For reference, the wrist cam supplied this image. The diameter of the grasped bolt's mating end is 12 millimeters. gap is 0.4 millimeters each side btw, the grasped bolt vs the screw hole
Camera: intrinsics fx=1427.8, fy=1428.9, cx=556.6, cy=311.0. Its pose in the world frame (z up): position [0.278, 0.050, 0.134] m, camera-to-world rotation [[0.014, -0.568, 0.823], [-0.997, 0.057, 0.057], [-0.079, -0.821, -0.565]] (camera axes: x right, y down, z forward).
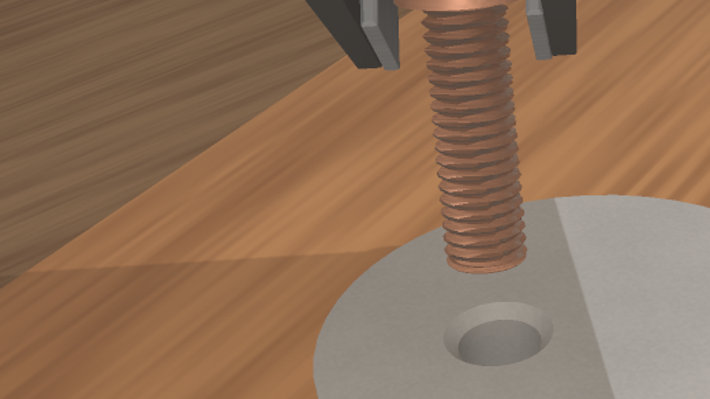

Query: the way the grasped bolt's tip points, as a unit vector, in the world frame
[-0.19, 0.01, -0.98]
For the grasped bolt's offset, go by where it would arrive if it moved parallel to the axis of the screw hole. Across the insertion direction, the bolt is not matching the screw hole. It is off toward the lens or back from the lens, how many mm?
Toward the lens, 2.2 mm.
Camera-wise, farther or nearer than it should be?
Nearer
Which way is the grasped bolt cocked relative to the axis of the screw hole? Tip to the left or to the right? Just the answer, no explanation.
Left
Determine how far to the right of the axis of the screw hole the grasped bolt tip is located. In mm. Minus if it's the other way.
-0.3
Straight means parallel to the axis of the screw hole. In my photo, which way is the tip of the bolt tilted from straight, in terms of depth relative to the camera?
Toward the camera
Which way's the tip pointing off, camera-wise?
Toward the camera.
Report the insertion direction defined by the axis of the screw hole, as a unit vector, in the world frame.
[0.00, 0.00, -1.00]
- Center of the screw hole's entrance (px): [498, 332]
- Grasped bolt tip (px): [486, 259]
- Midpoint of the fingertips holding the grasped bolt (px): [466, 20]
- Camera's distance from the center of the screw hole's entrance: 21.6 cm
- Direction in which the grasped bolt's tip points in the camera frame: [0.07, 0.92, 0.39]
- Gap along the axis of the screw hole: 14.6 mm
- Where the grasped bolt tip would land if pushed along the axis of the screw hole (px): [497, 341]
